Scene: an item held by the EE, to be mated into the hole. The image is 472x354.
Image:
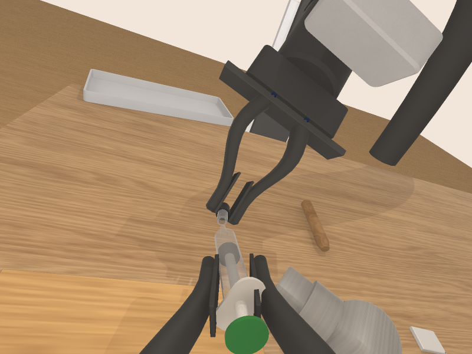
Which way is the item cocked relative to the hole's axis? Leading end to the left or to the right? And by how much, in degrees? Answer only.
8° left
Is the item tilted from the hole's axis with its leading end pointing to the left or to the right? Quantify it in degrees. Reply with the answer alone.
8° left
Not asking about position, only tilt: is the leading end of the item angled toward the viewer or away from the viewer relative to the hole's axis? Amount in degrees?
1° away
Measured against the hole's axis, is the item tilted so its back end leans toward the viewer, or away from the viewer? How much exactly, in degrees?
1° toward
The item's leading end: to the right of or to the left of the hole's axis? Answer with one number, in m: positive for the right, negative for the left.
0.0007
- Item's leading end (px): (222, 226)
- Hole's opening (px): (222, 221)
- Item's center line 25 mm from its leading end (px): (226, 245)
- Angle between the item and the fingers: 8°
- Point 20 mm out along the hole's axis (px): (220, 234)
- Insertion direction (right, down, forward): [-0.02, -0.26, 0.97]
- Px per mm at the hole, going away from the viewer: 1.3
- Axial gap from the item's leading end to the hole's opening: 0.0064 m
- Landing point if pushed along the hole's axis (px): (222, 222)
